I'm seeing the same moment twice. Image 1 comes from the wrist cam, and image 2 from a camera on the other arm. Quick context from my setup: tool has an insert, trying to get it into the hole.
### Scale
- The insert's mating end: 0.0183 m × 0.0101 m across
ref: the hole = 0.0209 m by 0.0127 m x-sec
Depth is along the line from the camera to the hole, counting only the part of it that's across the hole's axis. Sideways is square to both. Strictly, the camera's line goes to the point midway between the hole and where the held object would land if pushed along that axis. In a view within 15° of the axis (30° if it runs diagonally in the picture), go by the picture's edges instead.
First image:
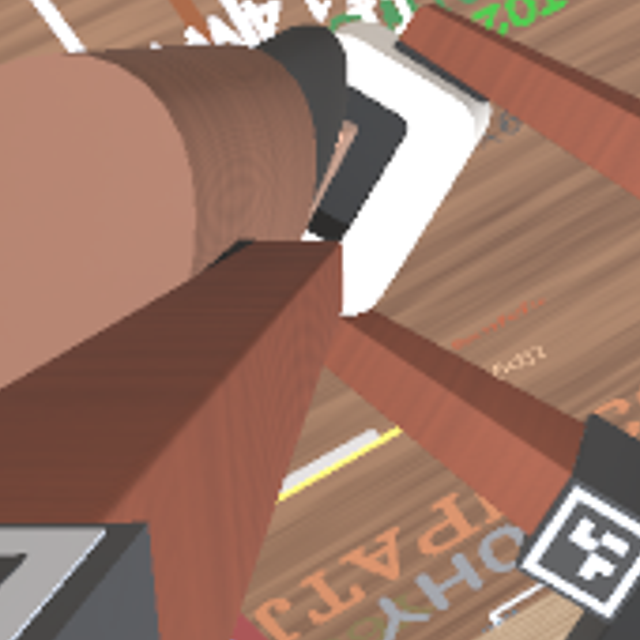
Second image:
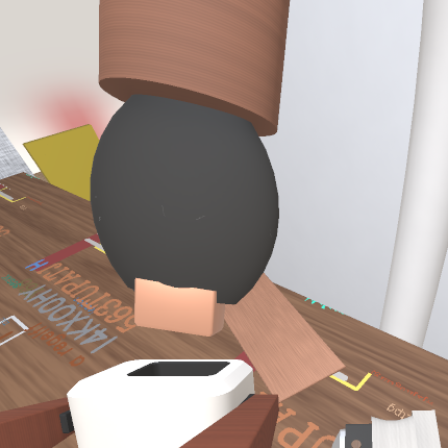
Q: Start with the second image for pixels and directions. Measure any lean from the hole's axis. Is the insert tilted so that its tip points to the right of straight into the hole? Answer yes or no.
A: no
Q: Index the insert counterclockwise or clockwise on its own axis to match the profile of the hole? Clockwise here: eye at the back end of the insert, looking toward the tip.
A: Clockwise
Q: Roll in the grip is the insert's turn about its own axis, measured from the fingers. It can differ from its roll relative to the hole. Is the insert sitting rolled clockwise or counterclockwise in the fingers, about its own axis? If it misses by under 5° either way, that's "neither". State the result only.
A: Clockwise
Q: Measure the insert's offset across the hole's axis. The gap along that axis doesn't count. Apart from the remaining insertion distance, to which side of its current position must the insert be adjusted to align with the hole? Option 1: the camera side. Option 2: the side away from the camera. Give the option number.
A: 1
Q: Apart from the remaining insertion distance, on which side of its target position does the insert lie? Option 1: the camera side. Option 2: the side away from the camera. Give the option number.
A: 2
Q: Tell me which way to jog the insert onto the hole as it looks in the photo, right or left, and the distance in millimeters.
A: Left, 1.1 millimeters
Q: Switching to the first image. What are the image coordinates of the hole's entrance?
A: [333, 161]
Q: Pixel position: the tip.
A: [292, 170]
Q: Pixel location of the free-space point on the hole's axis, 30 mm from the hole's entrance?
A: [260, 226]
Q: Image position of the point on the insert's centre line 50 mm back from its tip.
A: [168, 229]
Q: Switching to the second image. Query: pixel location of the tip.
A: [181, 327]
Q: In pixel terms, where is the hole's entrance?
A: [181, 368]
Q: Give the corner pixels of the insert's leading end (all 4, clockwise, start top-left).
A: [135, 325], [154, 319], [221, 329], [210, 336]
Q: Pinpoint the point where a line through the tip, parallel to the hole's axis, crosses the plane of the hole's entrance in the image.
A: [186, 365]
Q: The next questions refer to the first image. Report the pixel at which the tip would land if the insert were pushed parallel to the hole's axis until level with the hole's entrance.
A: [315, 152]
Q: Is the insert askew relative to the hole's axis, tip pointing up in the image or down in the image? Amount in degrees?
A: Down, 8.5°
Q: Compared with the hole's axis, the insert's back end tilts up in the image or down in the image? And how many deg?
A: Up, 8.5°
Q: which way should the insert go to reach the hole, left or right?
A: right
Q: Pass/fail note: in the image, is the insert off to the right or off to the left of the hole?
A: Off to the left
